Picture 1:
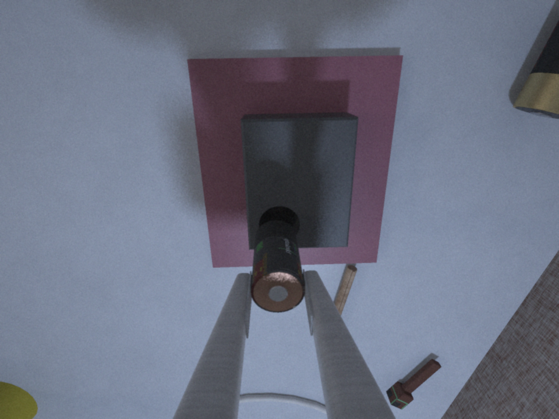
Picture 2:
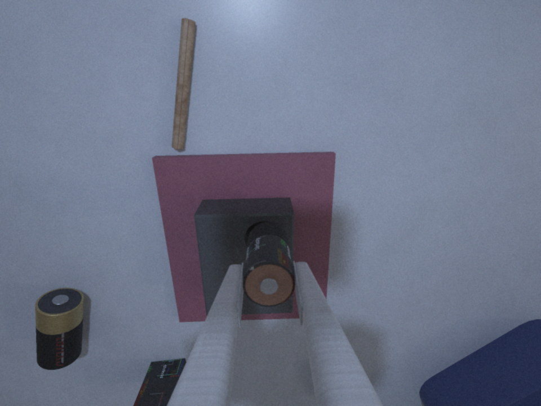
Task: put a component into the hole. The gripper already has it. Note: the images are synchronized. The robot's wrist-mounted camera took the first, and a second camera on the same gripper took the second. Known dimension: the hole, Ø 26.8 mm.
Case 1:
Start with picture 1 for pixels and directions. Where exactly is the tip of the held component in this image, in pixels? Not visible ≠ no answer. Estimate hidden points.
(275, 238)

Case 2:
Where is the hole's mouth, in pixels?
(279, 225)

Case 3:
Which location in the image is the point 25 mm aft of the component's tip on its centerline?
(276, 261)

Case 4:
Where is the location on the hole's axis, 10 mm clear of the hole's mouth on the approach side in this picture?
(279, 232)

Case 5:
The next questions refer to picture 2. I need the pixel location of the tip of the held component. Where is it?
(267, 240)

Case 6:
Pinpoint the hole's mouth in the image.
(263, 238)

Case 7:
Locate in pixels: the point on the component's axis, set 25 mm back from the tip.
(268, 259)

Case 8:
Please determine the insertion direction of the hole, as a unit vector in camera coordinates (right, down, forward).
[-0.02, -0.36, 0.93]

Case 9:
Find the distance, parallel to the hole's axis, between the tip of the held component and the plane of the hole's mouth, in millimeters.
10 mm

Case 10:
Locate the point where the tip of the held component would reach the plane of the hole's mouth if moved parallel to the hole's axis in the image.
(267, 233)

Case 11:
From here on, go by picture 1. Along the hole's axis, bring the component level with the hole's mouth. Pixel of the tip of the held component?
(275, 231)

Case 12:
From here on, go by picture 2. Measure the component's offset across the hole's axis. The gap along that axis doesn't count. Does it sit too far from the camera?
No.

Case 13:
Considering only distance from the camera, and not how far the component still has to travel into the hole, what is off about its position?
It is too close to the camera

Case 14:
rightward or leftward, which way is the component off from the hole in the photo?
rightward

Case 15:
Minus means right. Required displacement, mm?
3 mm

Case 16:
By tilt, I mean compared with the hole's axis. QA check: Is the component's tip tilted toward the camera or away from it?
The tip is tilted 2° away from the camera.

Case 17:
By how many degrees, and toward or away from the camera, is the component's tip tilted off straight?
2 degrees, away from the camera.

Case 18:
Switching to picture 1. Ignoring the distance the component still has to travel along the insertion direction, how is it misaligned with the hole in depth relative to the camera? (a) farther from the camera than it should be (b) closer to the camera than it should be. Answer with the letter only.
a

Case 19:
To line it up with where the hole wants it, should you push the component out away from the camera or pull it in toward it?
Pull in
